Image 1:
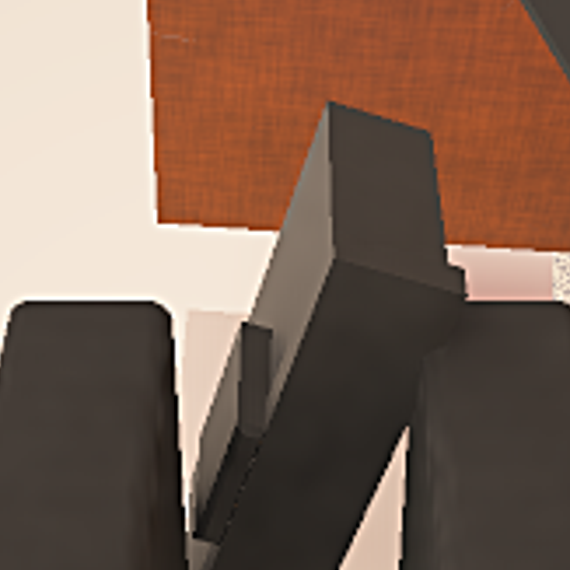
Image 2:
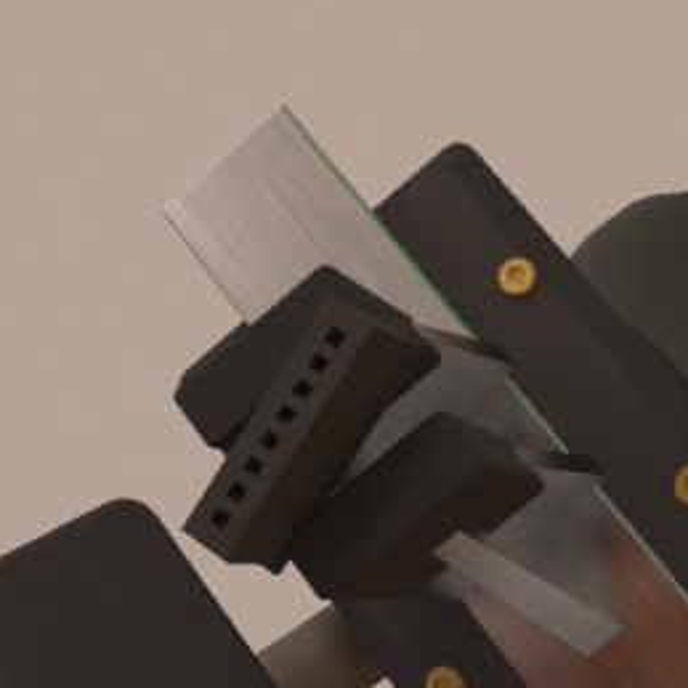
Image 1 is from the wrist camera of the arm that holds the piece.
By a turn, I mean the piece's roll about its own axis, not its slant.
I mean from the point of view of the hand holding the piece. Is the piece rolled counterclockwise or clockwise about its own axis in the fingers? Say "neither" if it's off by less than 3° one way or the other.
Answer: Clockwise
